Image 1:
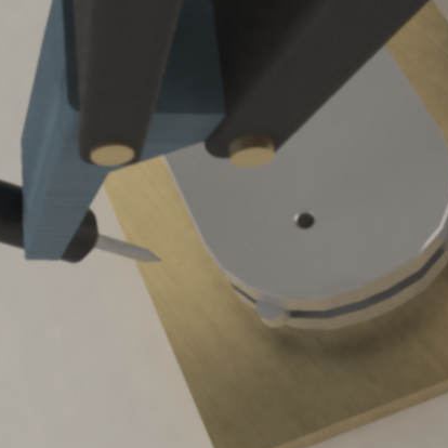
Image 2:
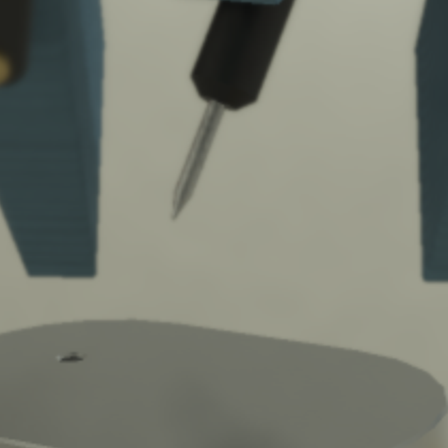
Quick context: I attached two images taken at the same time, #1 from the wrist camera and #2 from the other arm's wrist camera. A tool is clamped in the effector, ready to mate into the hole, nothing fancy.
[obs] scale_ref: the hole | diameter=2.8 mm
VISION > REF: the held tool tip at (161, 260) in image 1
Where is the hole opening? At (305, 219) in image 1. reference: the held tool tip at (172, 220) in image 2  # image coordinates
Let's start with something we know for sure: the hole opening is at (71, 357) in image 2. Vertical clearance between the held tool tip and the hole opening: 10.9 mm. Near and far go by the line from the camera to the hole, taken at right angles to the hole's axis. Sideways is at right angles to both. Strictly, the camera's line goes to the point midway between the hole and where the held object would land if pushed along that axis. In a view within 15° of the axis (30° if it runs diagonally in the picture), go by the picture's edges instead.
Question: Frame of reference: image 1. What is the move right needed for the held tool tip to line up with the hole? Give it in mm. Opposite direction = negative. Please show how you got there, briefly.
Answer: Tip at (161, 260), hole at (305, 219)
Gap along the axis ≈ 10.9 mm
Pushed straight in, it lands at (178, 281)
Its miss has a component of 140.9 px left
Scale that way ≈ 6.01 px/mm
Offset = 140.9 / 6.01 = 23.4 mm
Answer: 23.4

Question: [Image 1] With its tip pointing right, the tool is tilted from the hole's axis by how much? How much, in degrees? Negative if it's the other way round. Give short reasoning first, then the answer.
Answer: Tip at (161, 260)
30 mm back along its center line: (15, 216)
If it were straight, that would be at (102, 187)
The difference has a component of 95.3 px left
At about 6.83 px/mm, that's 95.3 / 6.83 = 14.0 mm
Its back end leans asin(14.0 / 30) = 28° that way, so its tip points right
Answer: 28

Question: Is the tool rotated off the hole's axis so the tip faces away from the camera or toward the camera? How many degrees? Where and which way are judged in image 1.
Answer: Toward, 13°

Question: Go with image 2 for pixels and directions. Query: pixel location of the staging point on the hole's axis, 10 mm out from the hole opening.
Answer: (66, 274)

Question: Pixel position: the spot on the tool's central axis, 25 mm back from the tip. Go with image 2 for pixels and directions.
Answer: (243, 36)

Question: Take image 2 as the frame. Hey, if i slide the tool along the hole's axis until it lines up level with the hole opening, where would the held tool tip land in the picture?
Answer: (176, 303)
